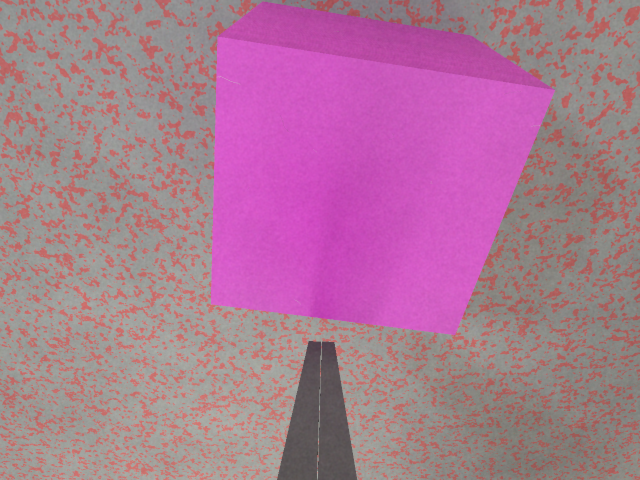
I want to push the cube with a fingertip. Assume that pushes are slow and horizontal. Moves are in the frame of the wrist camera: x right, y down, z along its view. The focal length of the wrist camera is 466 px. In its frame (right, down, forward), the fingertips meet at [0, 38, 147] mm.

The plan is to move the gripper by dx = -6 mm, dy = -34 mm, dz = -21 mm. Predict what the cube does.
It slides, and turns clockwise by about 15° (seen from above).
